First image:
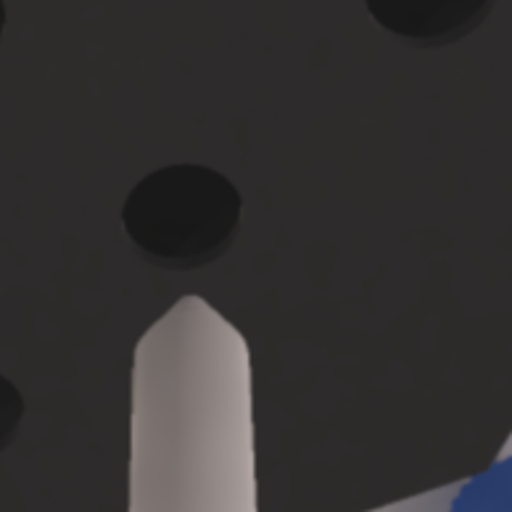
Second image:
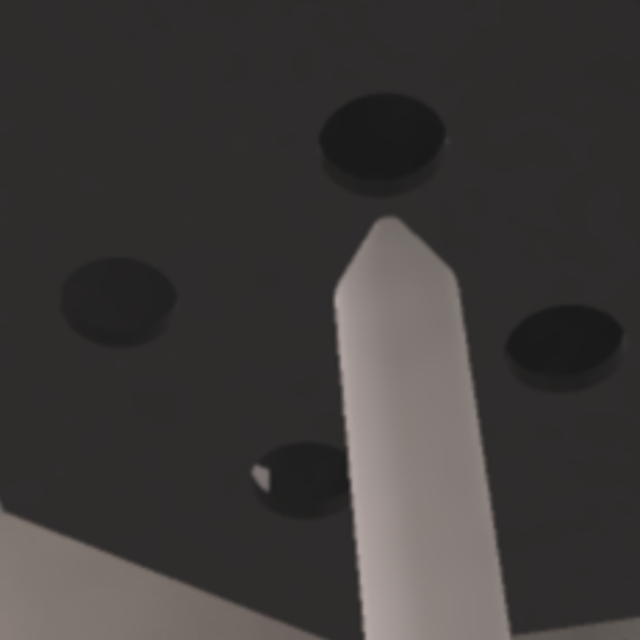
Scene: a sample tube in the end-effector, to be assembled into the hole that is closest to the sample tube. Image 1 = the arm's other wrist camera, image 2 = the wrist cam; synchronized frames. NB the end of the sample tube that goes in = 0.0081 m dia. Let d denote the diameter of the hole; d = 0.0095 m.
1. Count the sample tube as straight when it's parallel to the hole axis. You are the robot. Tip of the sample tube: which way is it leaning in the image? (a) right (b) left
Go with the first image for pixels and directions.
a
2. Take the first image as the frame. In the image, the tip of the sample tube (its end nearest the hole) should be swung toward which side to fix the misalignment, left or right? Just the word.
left
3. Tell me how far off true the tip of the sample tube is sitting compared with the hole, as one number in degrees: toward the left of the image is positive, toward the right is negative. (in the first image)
-3°
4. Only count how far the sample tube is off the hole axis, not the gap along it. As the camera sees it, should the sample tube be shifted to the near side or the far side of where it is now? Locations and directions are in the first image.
the near side
